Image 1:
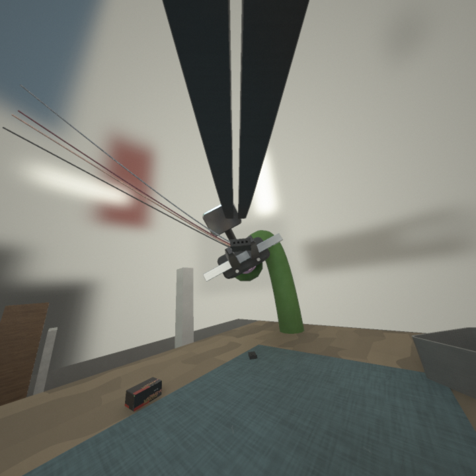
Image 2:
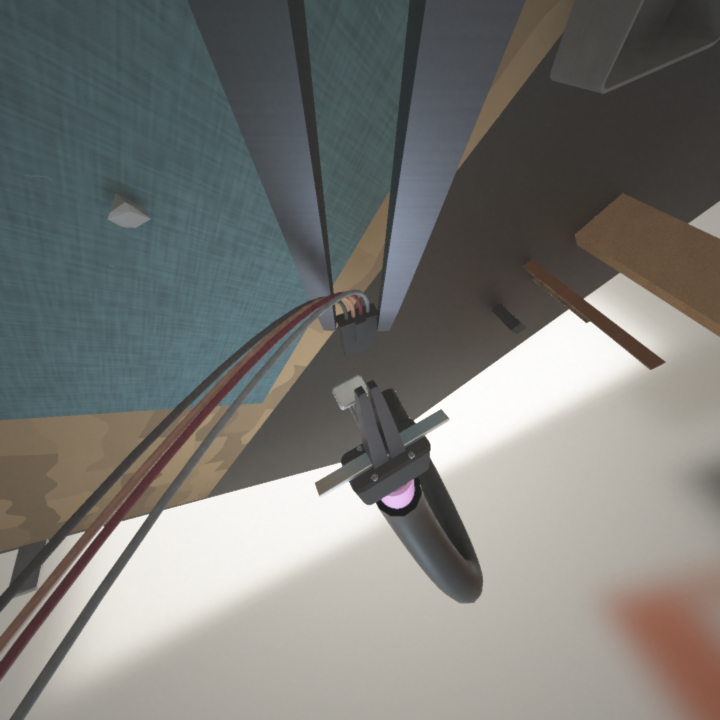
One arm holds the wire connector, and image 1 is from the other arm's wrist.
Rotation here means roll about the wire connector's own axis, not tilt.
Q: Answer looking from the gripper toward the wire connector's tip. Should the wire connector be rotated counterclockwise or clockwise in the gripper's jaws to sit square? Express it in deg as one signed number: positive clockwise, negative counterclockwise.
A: 23
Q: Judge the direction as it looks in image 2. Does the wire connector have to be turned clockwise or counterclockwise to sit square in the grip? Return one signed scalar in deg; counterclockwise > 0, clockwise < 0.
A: -23
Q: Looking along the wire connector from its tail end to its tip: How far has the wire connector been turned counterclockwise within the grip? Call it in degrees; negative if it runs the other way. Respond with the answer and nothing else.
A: 23
